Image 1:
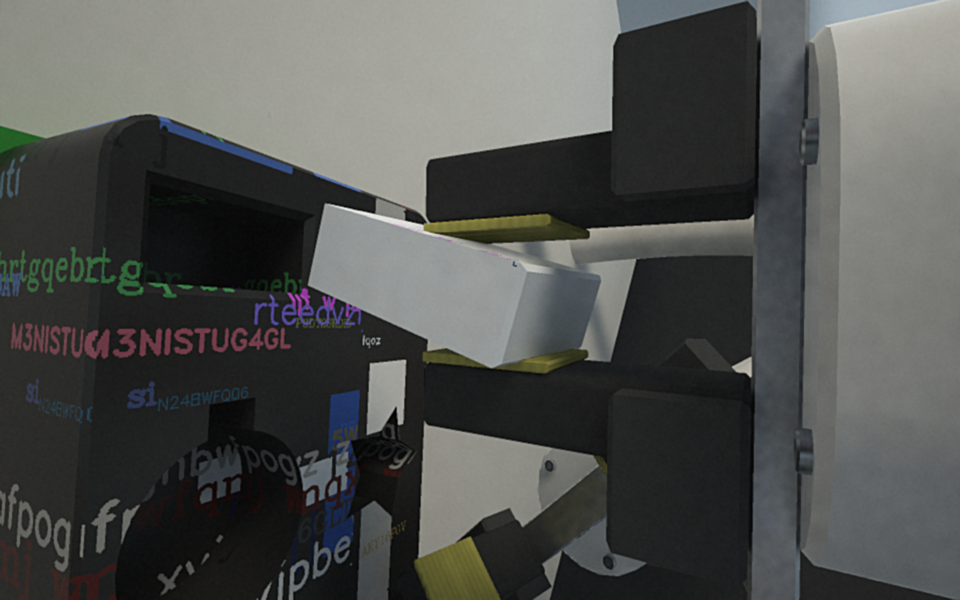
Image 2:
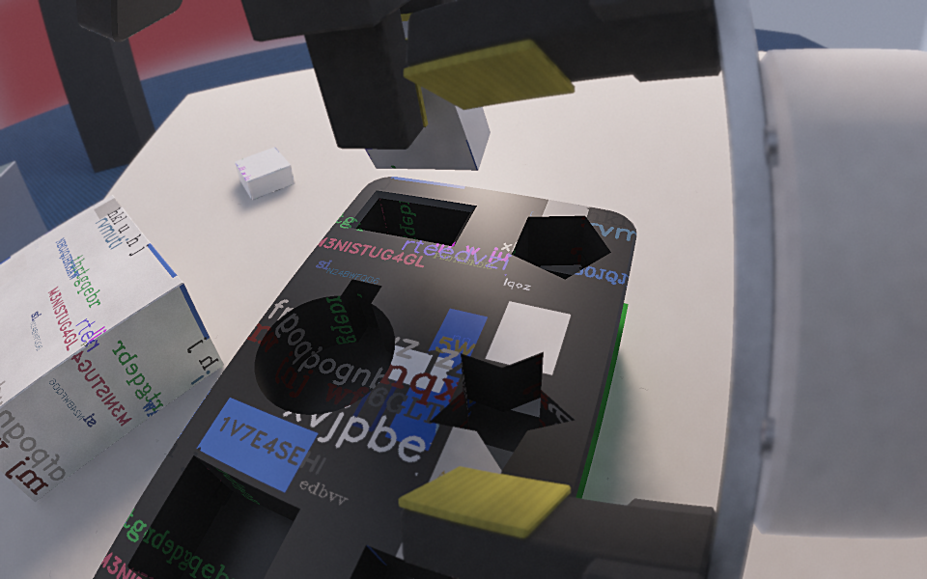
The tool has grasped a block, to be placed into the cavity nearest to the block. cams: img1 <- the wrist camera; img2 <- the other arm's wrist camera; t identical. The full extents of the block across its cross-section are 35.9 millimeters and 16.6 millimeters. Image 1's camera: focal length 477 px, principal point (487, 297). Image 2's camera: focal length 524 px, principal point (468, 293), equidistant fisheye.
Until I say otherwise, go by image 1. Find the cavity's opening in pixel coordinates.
(242, 246)
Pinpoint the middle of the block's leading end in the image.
(378, 252)
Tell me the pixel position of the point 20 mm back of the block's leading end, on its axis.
(445, 275)
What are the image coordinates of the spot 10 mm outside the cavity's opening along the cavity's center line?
(272, 245)
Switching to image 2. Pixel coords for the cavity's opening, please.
(411, 216)
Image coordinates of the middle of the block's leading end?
(433, 152)
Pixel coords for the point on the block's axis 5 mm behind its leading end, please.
(428, 141)
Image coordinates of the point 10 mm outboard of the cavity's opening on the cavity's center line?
(407, 194)
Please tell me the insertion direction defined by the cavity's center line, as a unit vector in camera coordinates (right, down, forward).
[0.08, 0.68, 0.73]
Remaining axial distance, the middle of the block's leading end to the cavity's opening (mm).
29.6 mm
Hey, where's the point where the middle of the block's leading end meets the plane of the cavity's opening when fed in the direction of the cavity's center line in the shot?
(442, 221)
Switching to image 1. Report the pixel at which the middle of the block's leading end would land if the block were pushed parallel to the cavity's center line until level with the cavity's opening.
(287, 255)
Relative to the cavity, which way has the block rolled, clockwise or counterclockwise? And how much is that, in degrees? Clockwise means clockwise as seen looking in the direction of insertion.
3 degrees counterclockwise
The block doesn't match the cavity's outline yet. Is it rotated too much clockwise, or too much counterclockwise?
It's rotated too much counterclockwise.
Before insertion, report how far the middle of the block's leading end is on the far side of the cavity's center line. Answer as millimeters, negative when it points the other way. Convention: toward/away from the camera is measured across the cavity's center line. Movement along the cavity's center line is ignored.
+12.5
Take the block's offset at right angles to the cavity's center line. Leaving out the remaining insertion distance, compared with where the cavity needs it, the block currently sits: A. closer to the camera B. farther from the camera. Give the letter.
B
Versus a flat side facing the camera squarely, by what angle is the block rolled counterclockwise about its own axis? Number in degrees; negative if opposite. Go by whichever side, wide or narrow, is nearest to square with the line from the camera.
+9
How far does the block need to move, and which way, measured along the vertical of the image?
2.4 mm toward the top
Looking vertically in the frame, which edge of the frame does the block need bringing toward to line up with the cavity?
The top edge
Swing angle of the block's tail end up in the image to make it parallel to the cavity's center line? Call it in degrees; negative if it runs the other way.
+15
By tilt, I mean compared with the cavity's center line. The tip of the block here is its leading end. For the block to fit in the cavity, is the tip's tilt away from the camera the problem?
Yes
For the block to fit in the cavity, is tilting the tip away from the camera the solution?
No
